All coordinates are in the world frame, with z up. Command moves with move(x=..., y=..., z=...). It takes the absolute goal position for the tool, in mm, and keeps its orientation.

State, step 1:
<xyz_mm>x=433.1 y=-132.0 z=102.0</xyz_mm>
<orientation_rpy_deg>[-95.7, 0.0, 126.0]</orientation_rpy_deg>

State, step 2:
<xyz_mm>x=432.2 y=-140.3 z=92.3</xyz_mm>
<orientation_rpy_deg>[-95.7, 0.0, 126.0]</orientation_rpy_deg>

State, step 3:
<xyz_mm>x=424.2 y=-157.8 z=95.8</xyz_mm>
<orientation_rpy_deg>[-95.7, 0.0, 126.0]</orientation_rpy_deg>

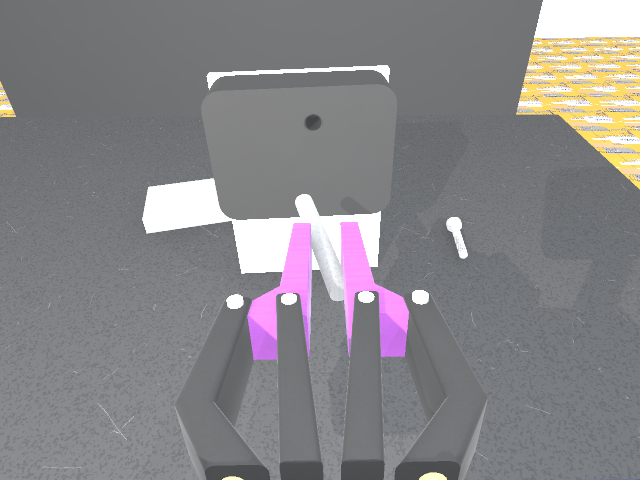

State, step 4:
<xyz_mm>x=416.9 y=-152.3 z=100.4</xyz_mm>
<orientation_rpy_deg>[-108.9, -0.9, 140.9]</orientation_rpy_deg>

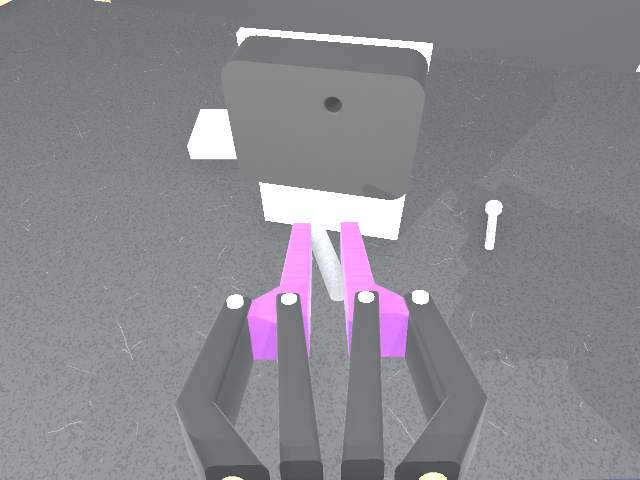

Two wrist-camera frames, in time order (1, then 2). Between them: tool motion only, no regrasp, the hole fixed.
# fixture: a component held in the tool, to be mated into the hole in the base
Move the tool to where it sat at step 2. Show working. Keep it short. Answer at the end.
Now at x=416.9 y=-152.3 z=100.4
Move by x=15.3 y=12.0 z=-8.1
x: 416.9 + 15.3 = 432.2
y: -152.3 + 12.0 = -140.3
z: 100.4 - 8.1 = 92.3
Final answer: move(x=432.2, y=-140.3, z=92.3)
